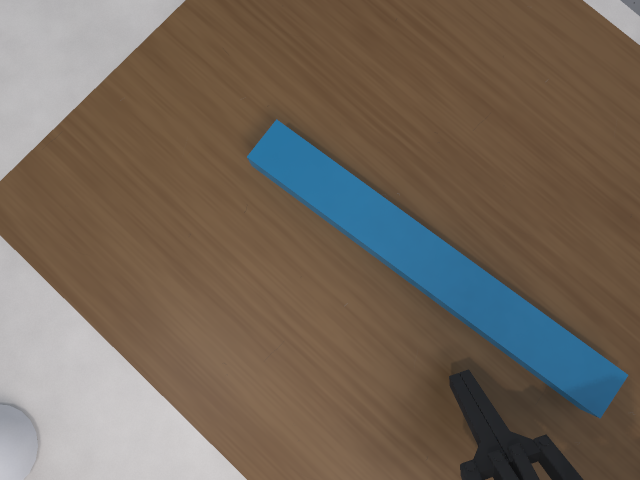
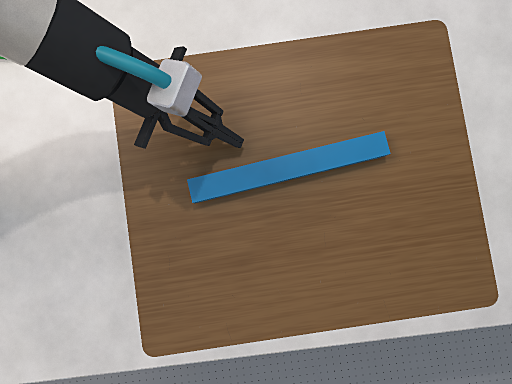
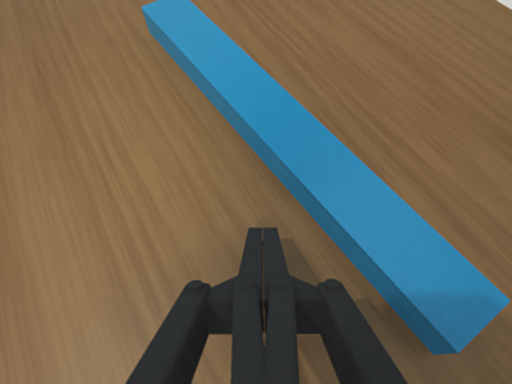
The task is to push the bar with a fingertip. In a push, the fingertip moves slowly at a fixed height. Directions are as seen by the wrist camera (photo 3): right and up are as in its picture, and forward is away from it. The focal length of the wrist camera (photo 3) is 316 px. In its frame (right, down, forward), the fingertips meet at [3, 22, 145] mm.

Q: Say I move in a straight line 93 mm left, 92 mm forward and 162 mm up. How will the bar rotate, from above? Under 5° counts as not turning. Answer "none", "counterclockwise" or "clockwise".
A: none

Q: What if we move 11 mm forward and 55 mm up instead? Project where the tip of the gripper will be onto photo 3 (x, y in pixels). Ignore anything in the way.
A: [262, 124]
